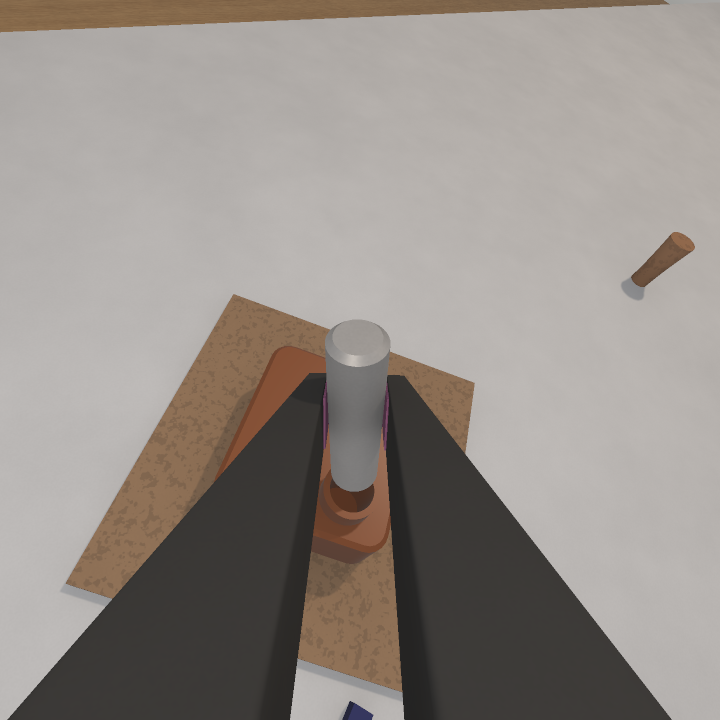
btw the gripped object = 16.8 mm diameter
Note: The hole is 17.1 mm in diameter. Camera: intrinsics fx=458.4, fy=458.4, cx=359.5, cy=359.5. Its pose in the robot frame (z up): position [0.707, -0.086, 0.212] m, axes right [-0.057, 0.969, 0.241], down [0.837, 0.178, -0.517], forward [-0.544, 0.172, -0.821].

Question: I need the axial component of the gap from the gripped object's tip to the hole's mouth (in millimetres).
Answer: 6.4 mm
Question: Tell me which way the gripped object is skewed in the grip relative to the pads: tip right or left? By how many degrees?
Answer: 0 degrees
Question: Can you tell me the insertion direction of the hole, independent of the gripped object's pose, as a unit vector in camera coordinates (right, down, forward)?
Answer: [-0.24, 0.52, 0.82]
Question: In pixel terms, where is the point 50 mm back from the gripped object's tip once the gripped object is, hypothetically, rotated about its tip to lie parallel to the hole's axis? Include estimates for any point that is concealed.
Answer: [395, 416]
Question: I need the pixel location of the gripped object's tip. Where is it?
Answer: [354, 472]
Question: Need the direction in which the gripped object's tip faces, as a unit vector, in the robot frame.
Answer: [0.16, 0.22, -0.96]
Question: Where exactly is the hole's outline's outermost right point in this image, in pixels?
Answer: [374, 490]
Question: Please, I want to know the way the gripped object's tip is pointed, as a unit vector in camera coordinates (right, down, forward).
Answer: [-0.02, 0.67, 0.74]
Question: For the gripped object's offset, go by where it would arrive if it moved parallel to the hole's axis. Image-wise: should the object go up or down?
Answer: Down
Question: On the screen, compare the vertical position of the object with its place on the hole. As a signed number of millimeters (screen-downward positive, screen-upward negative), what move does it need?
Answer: +4.2 mm
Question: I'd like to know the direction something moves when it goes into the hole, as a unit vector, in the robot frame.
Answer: [0.00, 0.00, -1.00]
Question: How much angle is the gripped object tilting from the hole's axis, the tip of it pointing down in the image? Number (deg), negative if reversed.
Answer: +10
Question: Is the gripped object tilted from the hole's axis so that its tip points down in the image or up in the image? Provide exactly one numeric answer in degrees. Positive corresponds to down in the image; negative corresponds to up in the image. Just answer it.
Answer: +10
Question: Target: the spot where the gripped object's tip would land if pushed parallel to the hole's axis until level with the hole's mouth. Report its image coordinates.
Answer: [350, 478]
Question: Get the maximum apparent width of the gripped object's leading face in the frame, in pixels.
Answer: 35 px
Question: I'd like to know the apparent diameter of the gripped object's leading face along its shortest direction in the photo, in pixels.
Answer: 32 px
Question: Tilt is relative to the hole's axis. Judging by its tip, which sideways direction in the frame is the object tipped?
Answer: Right
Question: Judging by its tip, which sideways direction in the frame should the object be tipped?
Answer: Left
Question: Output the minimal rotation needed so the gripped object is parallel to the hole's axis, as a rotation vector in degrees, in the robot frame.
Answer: [-13, 9, 0]
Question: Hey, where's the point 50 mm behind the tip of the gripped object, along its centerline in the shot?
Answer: [356, 387]
